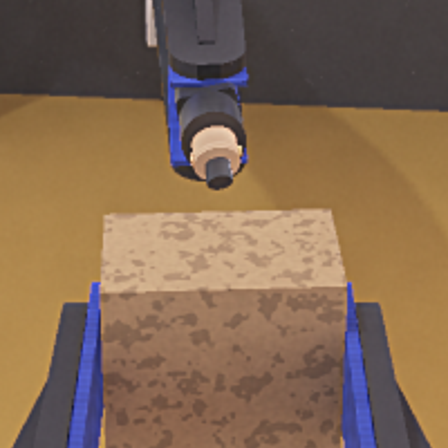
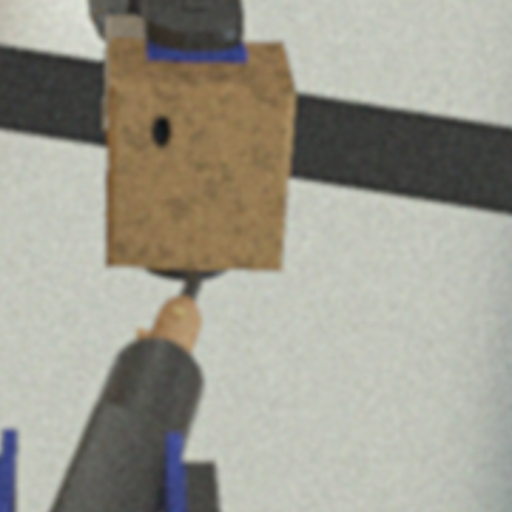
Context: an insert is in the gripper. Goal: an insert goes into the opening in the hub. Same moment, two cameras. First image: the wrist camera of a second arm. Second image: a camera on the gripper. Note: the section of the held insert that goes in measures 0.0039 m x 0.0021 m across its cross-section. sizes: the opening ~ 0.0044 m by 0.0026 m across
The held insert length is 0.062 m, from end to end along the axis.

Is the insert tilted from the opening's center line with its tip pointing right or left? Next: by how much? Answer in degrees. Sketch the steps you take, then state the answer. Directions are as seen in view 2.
Tip at [193, 282]
30 mm back along its center line: [136, 435]
If it were straight, that would be at [209, 440]
The difference has a component of 72.2 px left
At about 10.34 px/mm, that's 72.2 / 10.34 = 7.0 mm
Its tail end leans asin(7.0 / 30) = 13° that way, so its tip points right
So: Right, 13°
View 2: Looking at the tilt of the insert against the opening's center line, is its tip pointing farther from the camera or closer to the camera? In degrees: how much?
Farther, 1°
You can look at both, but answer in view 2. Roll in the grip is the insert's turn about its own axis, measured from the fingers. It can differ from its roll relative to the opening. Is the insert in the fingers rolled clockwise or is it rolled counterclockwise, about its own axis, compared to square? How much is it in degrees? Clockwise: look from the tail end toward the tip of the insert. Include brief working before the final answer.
Across its tip, its midline runs from [184, 279] to [202, 285]
Square in the fingers, that would run from [184, 281] to [202, 283]
So it's rolled about 11° clockwise
So: Clockwise, 11°
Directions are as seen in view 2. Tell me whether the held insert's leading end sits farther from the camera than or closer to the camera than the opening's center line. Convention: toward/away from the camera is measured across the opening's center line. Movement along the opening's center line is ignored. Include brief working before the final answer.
View 2: tip at [193, 282], opening at [161, 131]
View 1: tip at [220, 182], opening at [274, 325]
Let g be the gap along the axis, d the offset away from view 2's camera, and s the offset to the right in view 2
s ≈ 2.2 mm
In view 2 it looks 17.2 mm out along the axis: 0.42 g + 0.91 d - 0.01 s = 17.2
In view 1 it looks 19.9 mm out along the axis: 0.61 g + 0.19 d + 0.77 s = 19.9
Solving: g = 28.0 mm, d = 6.0 mm
So: Farther
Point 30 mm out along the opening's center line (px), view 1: [257, 193]
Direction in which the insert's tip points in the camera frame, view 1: [0.05, 0.10, -0.99]
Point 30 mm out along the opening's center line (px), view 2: [170, 246]
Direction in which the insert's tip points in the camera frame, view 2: [0.23, -0.32, 0.92]
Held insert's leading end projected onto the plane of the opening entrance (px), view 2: [182, 170]
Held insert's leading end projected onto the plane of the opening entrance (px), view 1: [230, 306]
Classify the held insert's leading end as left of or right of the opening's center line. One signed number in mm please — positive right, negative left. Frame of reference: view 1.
-5.1
